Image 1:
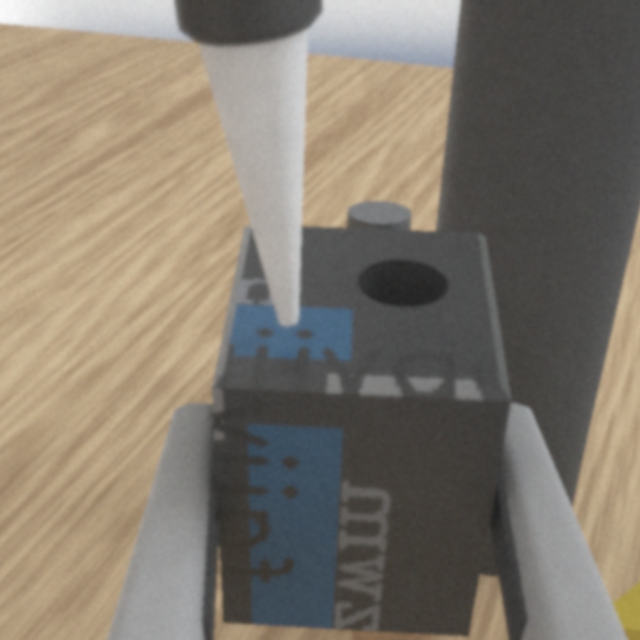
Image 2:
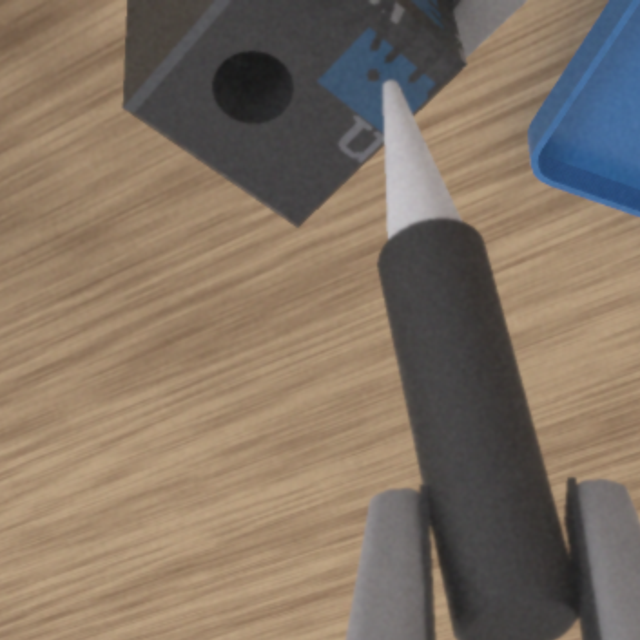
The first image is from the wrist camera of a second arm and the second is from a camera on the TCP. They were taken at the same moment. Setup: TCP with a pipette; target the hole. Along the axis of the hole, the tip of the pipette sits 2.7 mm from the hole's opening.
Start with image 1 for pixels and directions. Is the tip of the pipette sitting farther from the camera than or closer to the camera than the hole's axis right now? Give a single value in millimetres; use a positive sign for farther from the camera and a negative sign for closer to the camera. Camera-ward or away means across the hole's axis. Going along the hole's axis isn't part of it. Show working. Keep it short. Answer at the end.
Image 1: tip at (288,321), hole at (402,282)
Image 2: tip at (390,86), hole at (253,88)
Let g be the gap along the axis, d the offset away from image 1's camera, and s the offset to the right in image 1
s ≈ -13.9 mm
In image 1 it looks -5.5 mm out along the axis: 0.86 g + 0.51 d + 0.03 s = -5.5
In image 2 it looks 20.1 mm across the axis (right is positive): -0.69 d - 0.73 s = 20.1
Solving: g = 2.6 mm, d = -14.4 mm
Answer: -14.4
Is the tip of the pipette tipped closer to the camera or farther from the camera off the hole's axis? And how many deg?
3° closer
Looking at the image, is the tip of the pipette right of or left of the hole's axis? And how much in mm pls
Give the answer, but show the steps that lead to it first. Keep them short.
Tip at (288,321), hole at (402,282)
Gap along the axis ≈ 2.7 mm
Pushed straight in, it lands at (288,339)
Its miss has a component of 111.0 px left
Scale that way ≈ 7.96 px/mm
Offset = 111.0 / 7.96 = 13.9 mm
Answer: 13.9 mm left
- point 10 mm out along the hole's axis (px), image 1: (409,212)
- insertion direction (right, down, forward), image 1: [-0.01, 0.76, 0.65]
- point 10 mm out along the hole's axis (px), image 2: (255,127)
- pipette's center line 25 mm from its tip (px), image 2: (419,206)
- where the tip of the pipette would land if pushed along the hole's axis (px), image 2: (388,76)
